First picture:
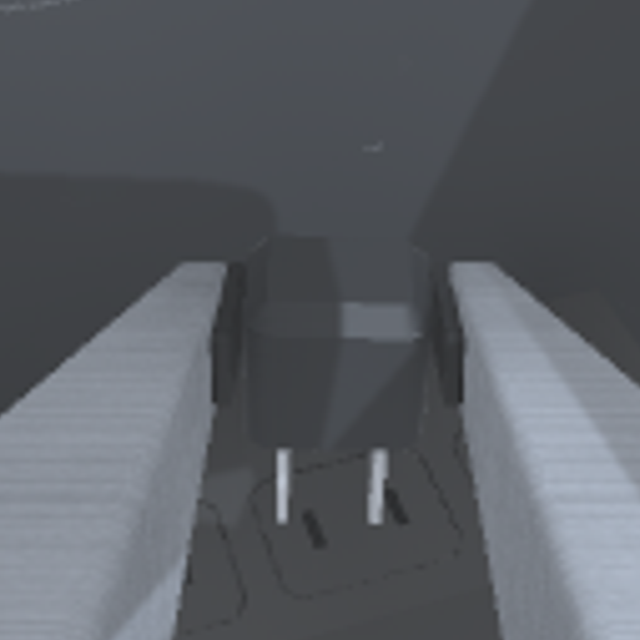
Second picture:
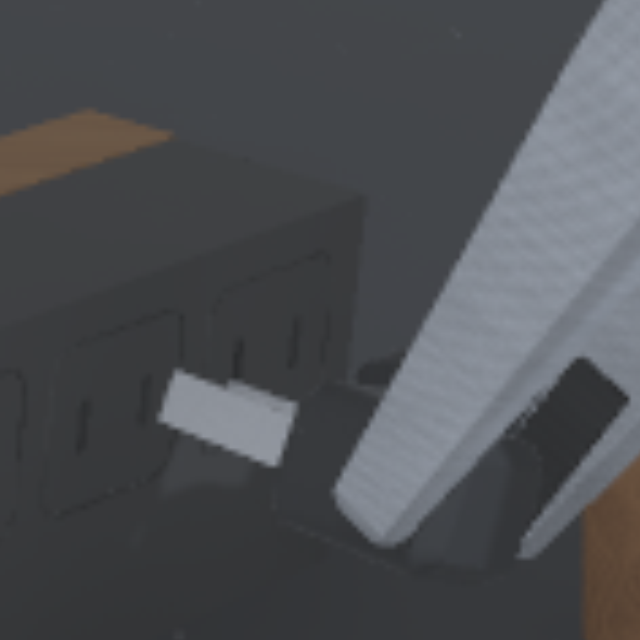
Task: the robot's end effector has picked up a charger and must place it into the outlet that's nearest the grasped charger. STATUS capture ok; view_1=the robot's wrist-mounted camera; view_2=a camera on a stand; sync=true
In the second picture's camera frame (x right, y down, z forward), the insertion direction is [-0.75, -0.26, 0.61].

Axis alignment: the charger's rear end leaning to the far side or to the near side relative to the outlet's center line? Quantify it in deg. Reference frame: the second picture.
Near side, 1°
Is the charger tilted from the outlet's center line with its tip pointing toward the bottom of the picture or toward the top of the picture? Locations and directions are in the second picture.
Up
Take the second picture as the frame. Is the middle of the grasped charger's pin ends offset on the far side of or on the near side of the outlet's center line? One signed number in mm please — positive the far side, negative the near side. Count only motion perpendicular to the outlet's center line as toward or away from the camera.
3.6
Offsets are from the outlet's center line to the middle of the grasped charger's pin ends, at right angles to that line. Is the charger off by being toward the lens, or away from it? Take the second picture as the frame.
Away from the lens, 3.6 mm.
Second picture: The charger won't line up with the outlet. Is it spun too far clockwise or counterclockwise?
It's spun 19° too far clockwise.
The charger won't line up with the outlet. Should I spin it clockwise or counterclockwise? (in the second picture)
Spin it 19° counterclockwise.
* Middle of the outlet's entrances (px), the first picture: (355, 517)
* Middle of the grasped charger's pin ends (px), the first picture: (328, 507)
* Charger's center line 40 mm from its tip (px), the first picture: (338, 286)
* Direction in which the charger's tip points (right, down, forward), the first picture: [-0.04, 0.75, 0.66]
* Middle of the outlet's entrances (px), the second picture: (114, 413)
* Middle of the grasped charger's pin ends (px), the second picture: (196, 400)
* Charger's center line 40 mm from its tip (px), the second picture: (474, 509)
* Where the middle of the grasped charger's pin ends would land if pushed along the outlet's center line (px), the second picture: (140, 382)
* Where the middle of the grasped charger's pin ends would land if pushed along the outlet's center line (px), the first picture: (327, 541)
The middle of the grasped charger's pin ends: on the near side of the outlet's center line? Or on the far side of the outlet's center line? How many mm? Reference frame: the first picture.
Near side, 4.4 mm
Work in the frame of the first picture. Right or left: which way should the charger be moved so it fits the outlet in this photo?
right
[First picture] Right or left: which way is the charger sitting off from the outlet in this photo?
left
